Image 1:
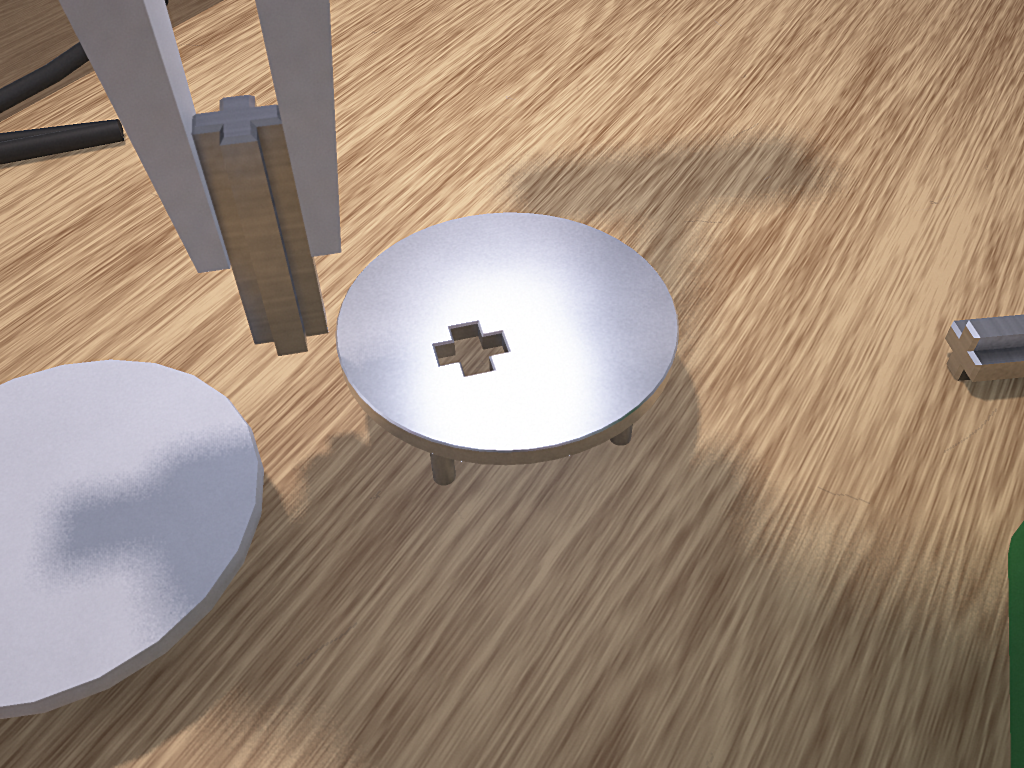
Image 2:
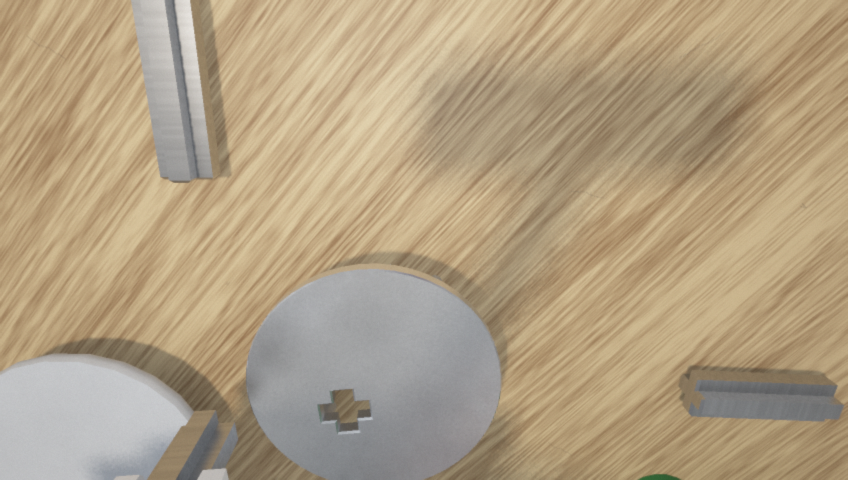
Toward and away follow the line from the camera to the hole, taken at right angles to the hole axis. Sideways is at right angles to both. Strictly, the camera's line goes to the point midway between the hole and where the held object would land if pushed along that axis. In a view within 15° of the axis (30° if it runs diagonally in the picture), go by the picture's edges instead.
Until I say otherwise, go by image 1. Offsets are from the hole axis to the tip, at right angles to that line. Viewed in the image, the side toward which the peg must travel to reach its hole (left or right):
Right

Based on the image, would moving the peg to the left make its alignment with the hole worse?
Yes

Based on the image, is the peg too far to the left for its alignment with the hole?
Yes

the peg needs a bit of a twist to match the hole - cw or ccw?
ccw

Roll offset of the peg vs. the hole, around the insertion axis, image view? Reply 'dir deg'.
cw 2

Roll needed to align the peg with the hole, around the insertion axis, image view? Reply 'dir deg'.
ccw 2
